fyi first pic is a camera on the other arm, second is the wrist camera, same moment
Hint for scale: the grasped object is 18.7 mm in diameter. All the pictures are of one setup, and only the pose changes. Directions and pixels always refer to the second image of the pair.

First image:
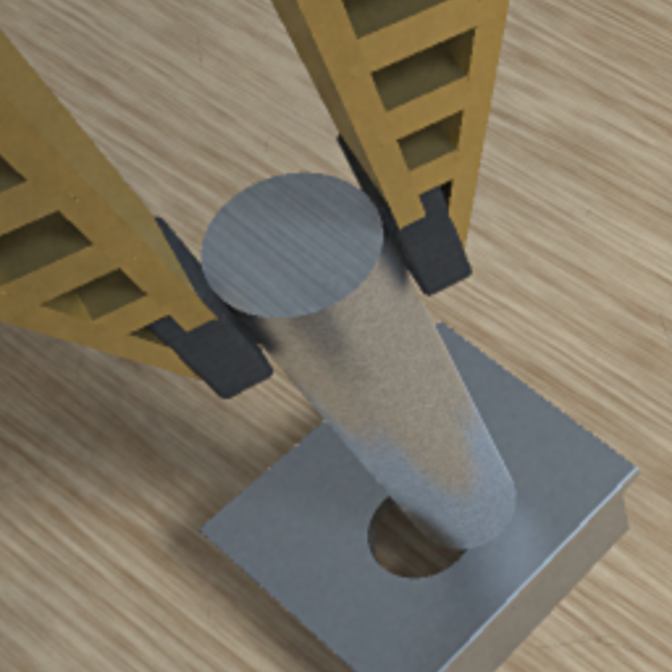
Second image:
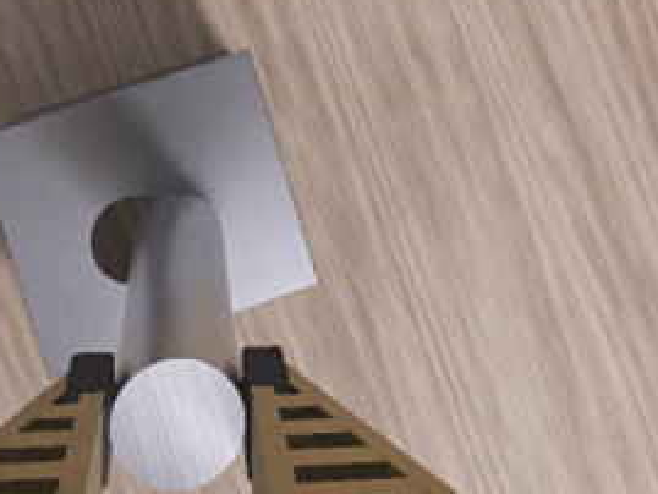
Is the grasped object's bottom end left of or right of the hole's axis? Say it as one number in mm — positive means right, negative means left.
9
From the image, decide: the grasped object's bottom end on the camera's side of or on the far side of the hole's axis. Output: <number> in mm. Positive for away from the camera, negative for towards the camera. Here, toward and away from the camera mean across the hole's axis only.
0
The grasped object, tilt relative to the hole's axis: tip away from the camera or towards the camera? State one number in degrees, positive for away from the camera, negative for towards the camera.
-3
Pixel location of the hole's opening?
(135, 240)

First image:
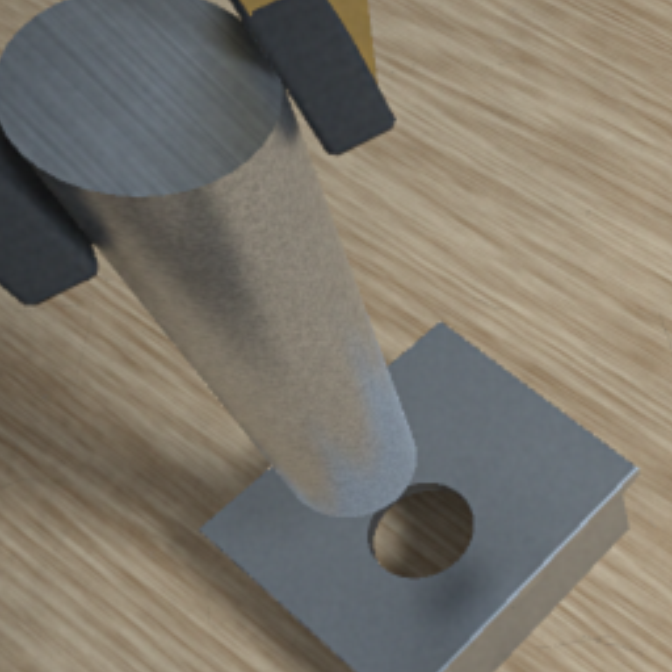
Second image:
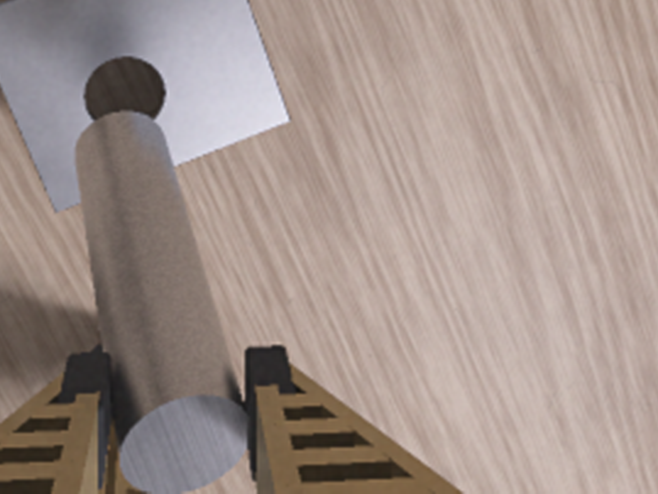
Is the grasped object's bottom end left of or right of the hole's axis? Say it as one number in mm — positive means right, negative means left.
-2
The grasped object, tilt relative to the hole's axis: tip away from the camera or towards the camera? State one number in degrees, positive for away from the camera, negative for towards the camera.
-11
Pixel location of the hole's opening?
(125, 95)

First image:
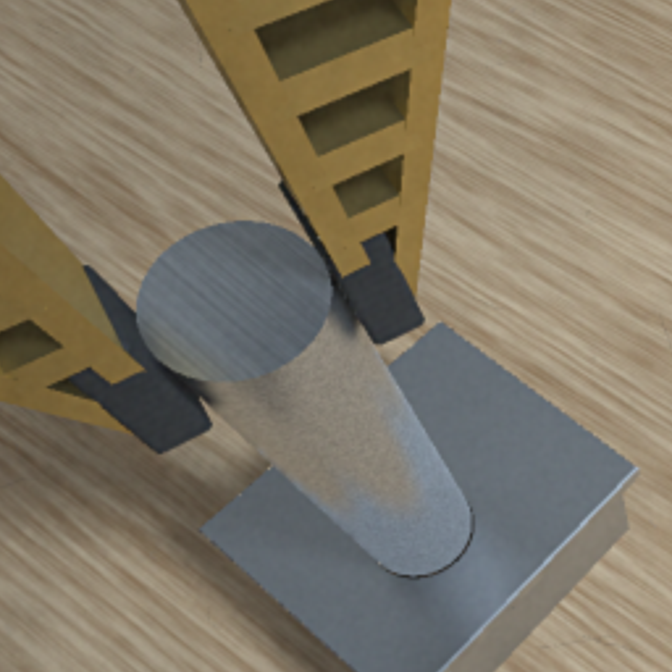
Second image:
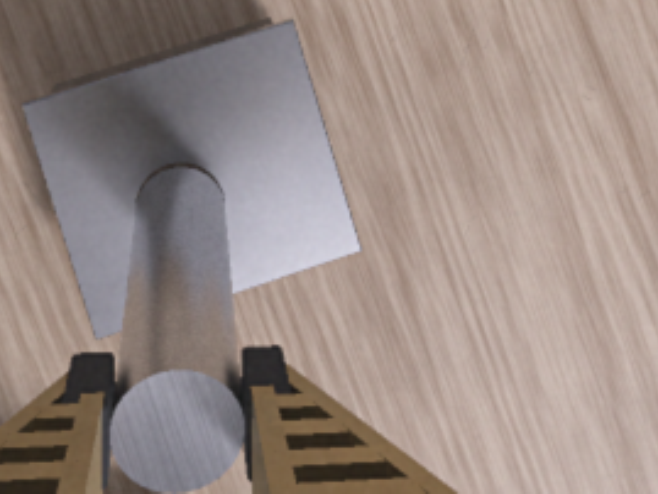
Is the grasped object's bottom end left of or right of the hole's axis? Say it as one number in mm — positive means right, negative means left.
0
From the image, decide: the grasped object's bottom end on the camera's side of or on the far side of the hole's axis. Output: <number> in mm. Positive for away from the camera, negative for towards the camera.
0
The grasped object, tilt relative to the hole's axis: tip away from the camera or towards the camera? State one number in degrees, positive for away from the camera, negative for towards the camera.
-6
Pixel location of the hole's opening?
(180, 206)
